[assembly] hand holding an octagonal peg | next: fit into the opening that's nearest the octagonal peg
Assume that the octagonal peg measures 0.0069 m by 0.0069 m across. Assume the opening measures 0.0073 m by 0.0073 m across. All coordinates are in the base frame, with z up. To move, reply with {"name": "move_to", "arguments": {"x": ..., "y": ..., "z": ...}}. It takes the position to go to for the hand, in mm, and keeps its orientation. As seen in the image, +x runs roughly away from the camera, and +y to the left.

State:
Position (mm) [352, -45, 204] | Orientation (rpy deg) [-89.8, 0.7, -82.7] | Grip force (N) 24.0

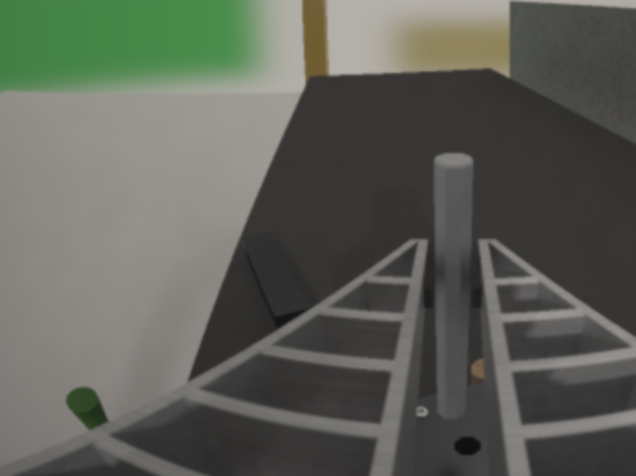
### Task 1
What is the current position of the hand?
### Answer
[352, -45, 204]
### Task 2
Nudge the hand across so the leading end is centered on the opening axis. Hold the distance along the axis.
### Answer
{"name": "move_to", "arguments": {"x": 352, "y": -49, "z": 204}}
